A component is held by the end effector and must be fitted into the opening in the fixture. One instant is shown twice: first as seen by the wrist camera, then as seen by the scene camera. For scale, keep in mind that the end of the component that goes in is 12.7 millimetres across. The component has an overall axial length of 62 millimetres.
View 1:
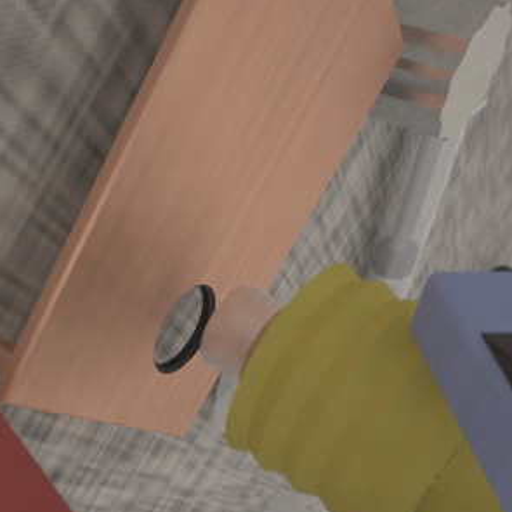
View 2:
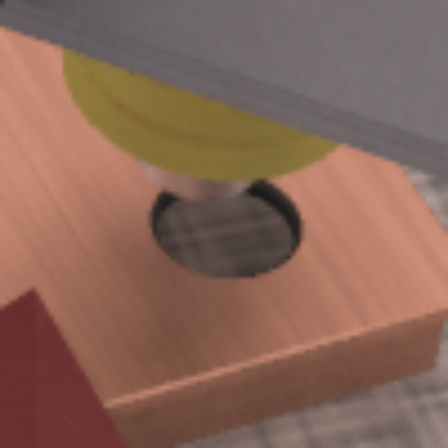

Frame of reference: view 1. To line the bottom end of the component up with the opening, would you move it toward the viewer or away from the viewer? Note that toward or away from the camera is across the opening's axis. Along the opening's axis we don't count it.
away
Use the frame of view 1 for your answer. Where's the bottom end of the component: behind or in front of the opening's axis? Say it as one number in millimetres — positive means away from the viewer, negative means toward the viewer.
-2
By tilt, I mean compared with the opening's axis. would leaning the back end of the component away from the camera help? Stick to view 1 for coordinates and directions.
no
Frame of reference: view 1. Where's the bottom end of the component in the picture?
(226, 324)
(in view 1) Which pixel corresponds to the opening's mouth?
(185, 330)
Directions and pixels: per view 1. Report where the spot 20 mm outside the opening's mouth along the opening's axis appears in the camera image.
(296, 392)
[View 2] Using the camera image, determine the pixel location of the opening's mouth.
(226, 223)
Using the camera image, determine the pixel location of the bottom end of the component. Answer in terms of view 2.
(198, 155)
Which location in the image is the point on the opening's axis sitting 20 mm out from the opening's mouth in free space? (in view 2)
(247, 71)
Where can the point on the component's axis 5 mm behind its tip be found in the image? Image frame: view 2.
(205, 118)
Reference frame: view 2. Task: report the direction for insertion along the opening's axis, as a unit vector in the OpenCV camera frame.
[-0.10, 0.78, 0.62]
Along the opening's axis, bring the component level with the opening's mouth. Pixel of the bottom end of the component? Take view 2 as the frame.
(191, 203)
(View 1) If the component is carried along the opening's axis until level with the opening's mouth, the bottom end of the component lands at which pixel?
(191, 305)
